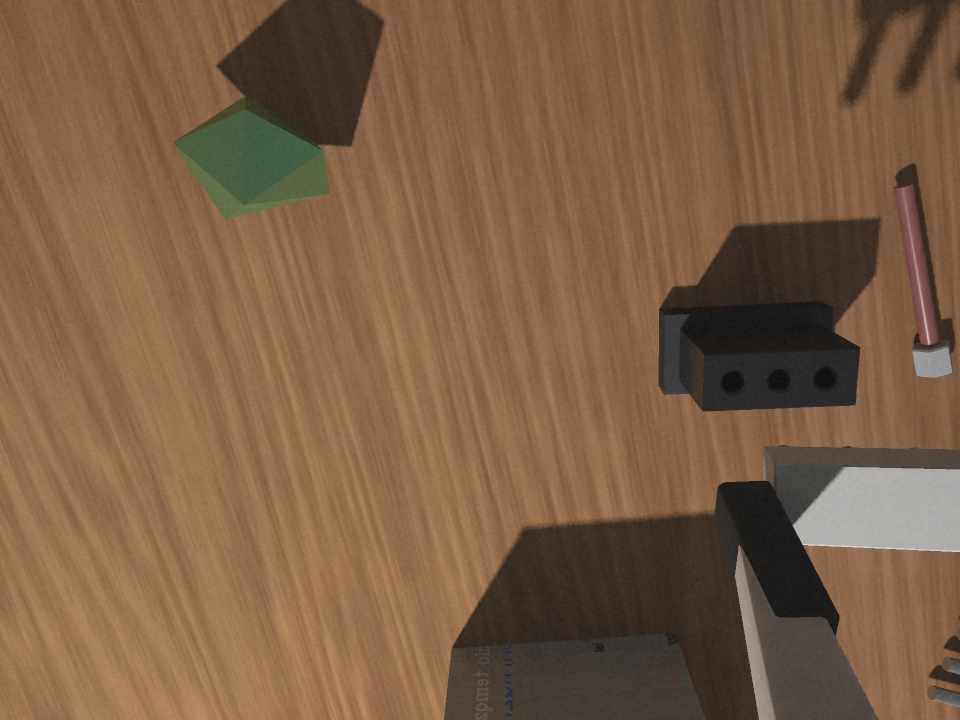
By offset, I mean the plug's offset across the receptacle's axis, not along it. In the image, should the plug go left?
No
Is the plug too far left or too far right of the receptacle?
left
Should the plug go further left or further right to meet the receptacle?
right
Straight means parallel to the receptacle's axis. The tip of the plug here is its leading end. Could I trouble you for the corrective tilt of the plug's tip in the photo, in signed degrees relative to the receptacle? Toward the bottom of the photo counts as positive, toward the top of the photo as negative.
-10°
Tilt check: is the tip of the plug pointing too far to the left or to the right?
right
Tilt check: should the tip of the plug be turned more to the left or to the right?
left
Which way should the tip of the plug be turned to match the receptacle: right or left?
Left
